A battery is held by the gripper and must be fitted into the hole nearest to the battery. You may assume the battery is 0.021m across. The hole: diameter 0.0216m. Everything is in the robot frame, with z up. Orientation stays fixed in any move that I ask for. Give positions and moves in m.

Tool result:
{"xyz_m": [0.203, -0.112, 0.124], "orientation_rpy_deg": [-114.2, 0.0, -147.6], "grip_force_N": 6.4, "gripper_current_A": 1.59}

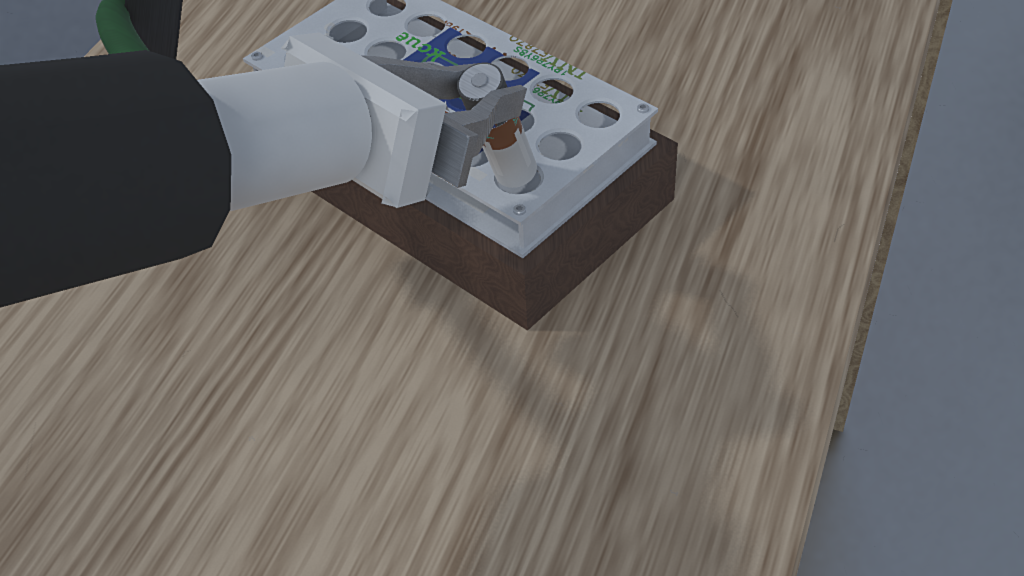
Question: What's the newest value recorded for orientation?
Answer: [-114.2, 0.0, -147.6]
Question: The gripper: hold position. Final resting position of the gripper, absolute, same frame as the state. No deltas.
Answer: [0.203, -0.112, 0.124]
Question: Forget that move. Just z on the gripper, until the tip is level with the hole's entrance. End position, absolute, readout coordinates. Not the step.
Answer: [0.203, -0.112, 0.120]
